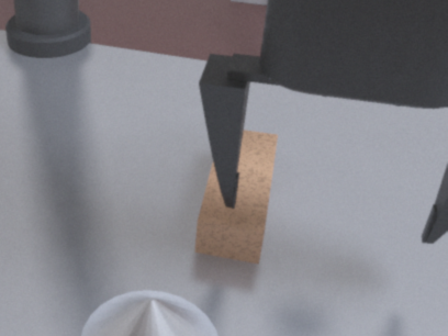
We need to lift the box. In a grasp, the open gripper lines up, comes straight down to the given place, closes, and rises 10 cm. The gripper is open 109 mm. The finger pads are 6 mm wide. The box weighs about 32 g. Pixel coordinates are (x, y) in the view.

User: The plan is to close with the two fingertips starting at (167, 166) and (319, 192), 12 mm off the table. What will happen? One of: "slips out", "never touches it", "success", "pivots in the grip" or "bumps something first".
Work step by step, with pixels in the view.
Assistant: Way in: clear.
The fingers overlap it by 16 mm from their tips.
Width at the pads: 41 mm
Once gripped, the pads press on it head-on.
Weight: about 32 g
Center of mass: (238, 189), 15 mm horizontally from the middle of where it's gripped
The pads can hold that.
Answer: success
